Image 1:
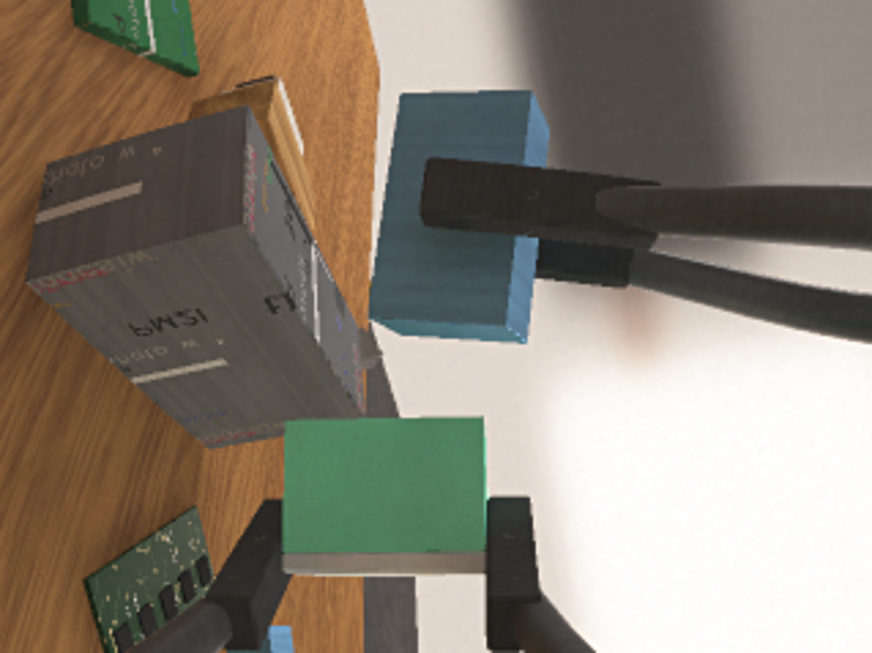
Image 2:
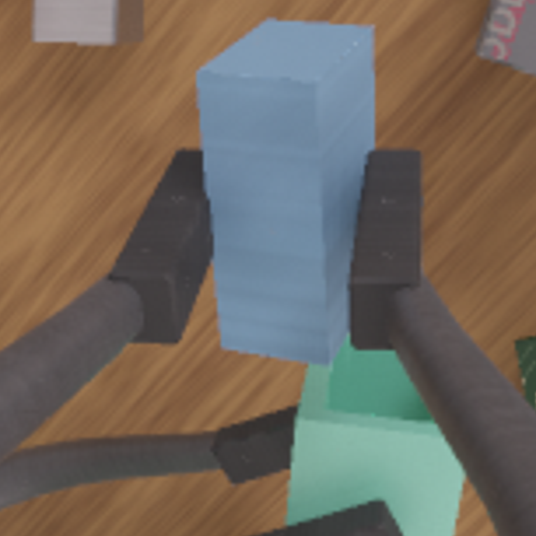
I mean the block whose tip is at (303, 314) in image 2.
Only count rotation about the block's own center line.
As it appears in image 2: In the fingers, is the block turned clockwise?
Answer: Yes

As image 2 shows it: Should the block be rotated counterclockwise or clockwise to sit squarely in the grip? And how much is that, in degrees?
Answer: Counterclockwise, 14°

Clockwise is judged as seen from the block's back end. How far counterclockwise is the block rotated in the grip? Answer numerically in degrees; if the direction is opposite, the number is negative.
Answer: -14

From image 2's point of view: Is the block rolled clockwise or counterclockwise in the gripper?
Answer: Clockwise
